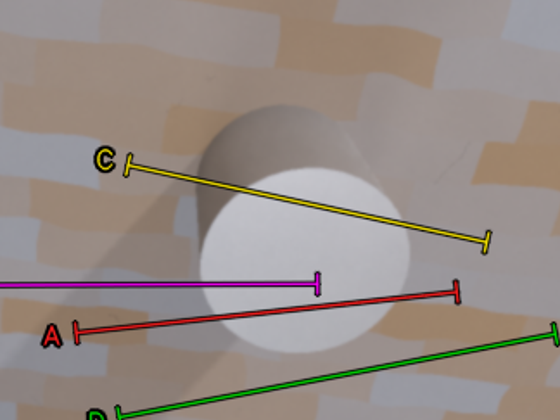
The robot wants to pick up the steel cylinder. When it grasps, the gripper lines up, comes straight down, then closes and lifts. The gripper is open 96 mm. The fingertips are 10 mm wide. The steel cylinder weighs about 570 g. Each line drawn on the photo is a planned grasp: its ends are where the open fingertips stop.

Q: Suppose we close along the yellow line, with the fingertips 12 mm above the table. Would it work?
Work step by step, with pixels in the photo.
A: Open fingertips: [128, 165] and [486, 242]
Way in: clear.
The fingers overlap it by 34 mm from their tips.
Width at the pads: 44 mm
Once gripped, the pads press on it head-on.
Weight: about 570 g
Center of mass: [290, 221], 2 mm horizontally from the middle of where it's gripped
The pads can hold that.
Answer: Yes
